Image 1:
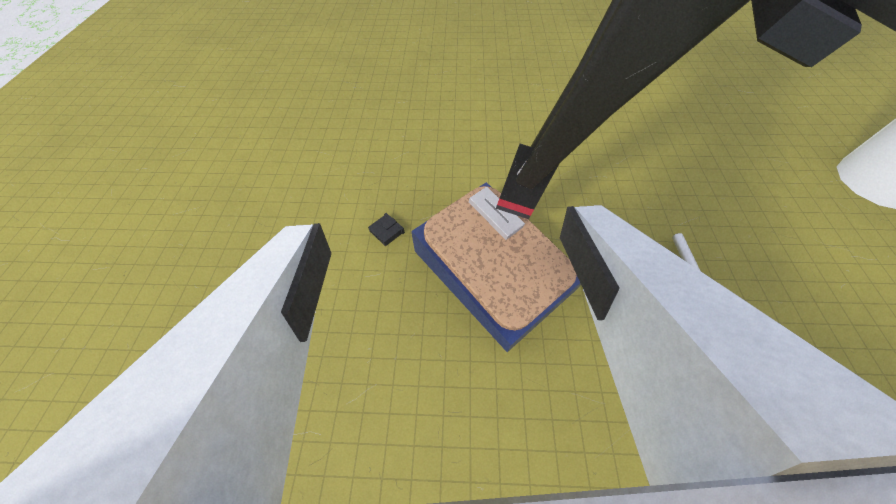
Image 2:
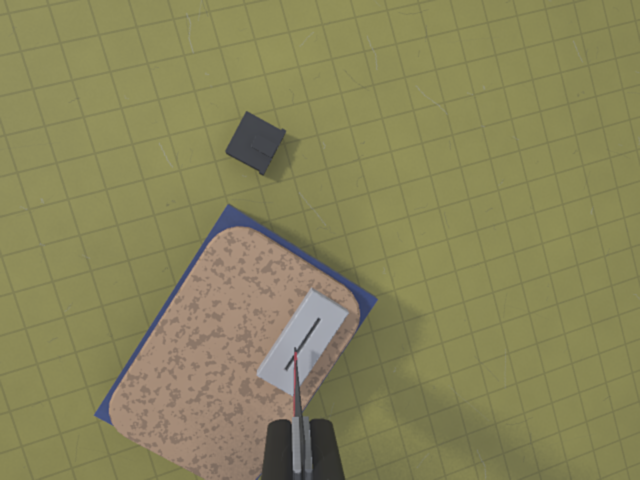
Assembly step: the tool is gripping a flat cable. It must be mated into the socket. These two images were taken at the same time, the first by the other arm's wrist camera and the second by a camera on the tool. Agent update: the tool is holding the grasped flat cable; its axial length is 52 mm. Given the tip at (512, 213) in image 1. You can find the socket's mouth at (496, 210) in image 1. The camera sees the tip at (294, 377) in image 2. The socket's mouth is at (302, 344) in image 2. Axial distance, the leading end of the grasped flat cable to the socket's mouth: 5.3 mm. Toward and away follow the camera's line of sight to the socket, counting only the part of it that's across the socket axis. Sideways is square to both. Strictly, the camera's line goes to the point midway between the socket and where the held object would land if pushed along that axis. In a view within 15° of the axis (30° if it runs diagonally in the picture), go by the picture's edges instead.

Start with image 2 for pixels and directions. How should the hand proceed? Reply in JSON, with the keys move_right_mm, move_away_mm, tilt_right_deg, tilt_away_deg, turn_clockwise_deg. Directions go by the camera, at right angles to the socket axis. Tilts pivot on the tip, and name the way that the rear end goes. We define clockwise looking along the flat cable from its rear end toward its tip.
{"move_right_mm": 3.7, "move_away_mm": -8.7, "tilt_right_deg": 0, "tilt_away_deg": -1, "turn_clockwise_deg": 32}
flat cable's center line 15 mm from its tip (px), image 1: (519, 198)
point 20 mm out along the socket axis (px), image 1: (503, 190)
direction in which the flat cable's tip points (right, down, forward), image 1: [-0.08, 0.45, 0.89]
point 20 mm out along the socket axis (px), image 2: (305, 369)
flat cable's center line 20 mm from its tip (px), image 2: (297, 409)
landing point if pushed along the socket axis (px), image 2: (294, 370)
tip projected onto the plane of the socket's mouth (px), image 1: (510, 218)
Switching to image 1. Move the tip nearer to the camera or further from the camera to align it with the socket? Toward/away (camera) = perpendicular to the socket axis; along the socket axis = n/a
further
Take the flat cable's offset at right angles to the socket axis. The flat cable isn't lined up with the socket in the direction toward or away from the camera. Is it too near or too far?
Too near
